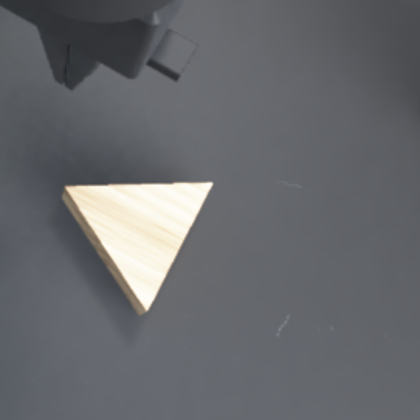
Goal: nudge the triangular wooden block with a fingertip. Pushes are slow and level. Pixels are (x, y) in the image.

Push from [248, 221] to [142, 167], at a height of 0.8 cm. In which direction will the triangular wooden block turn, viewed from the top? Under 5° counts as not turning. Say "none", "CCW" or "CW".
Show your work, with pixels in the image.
In the image, it goes mostly left.
The center of mass is at [137, 230].
The push's line passes above the center of mass.
Pushing left, above the center of mass, turns it counterclockwise.
Answer: CCW
